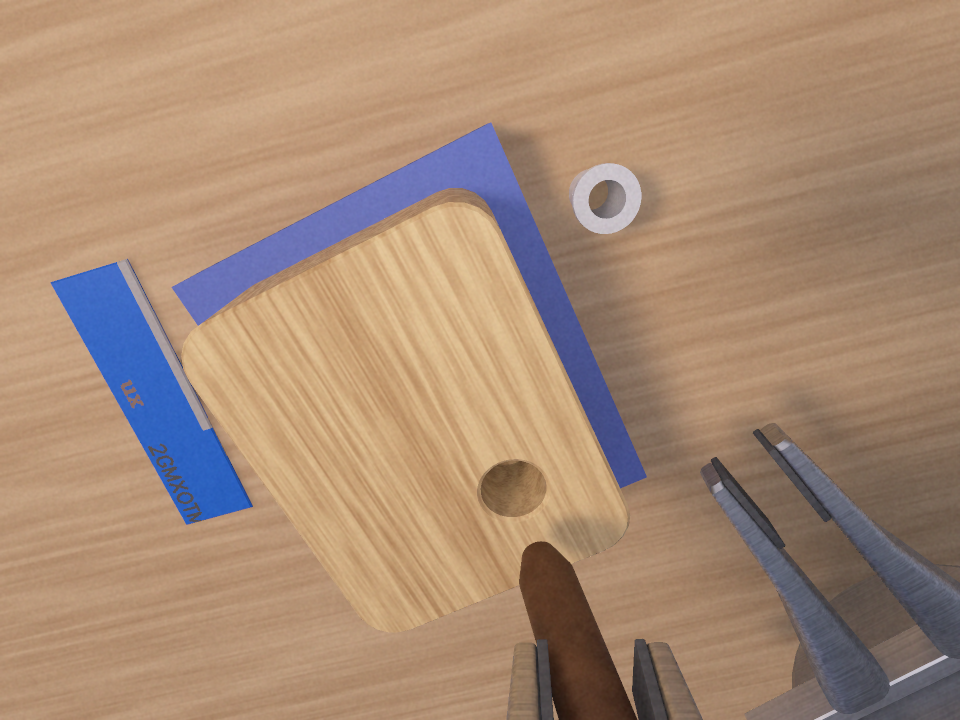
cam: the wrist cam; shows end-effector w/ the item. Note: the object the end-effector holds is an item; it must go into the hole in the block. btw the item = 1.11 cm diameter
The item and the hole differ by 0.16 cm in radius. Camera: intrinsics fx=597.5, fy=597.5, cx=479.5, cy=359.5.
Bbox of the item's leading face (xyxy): [521, 541, 555, 568]
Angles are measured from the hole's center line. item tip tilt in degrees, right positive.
-6
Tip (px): (538, 555)
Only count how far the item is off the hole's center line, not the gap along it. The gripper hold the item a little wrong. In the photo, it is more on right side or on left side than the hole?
Right side
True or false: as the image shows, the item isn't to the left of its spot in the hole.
True
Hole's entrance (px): (513, 491)
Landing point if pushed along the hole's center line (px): (532, 523)
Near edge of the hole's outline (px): (508, 463)
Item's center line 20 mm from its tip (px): (566, 632)
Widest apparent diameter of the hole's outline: 66 px
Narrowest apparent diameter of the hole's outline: 56 px
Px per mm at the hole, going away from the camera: 3.9
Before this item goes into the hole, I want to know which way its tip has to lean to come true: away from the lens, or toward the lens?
Away from the lens
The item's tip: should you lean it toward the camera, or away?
away
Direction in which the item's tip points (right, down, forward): [-0.15, -0.38, 0.91]
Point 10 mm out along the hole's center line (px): (518, 519)
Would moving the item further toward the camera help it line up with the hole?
Yes
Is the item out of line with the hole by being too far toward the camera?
No
